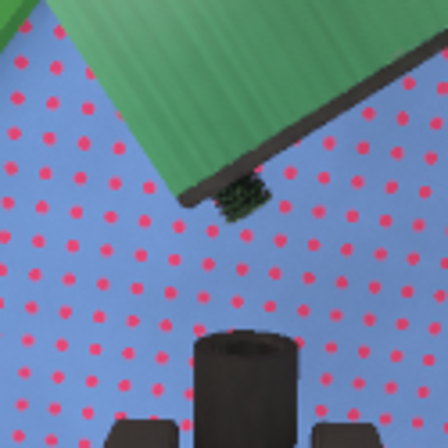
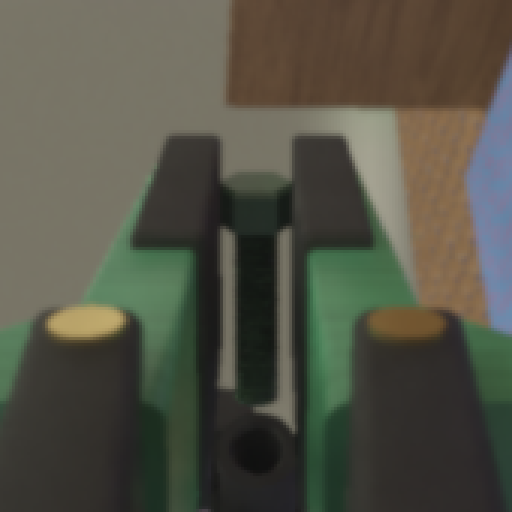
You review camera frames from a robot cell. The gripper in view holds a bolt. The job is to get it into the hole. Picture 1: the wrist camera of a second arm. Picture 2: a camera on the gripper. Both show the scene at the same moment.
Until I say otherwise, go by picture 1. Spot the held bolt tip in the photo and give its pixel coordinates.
(249, 210)
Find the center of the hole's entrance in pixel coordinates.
(246, 344)
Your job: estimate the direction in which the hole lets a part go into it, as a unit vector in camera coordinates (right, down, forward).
[-0.02, 0.95, 0.30]
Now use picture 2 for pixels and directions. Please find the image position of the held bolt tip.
(257, 396)
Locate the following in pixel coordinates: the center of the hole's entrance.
(257, 448)
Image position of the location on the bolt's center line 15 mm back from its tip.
(256, 266)
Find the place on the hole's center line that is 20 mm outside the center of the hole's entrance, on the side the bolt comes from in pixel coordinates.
(256, 356)
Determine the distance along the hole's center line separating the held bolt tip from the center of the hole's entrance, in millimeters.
12
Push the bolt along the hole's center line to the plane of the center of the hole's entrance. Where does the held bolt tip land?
(257, 449)
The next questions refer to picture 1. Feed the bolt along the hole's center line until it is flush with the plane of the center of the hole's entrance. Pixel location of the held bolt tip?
(247, 344)
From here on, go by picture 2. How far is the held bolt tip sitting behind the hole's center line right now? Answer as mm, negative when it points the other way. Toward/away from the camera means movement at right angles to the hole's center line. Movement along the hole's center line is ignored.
0
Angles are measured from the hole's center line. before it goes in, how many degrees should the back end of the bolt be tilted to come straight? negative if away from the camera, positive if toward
+32°
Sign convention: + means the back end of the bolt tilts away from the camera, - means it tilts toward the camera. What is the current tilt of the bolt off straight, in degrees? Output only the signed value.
+32
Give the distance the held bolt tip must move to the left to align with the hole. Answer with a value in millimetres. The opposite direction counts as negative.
0
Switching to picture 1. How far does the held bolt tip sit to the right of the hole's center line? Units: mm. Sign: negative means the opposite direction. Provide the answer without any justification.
0
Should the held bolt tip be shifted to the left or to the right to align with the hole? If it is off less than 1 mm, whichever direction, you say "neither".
neither
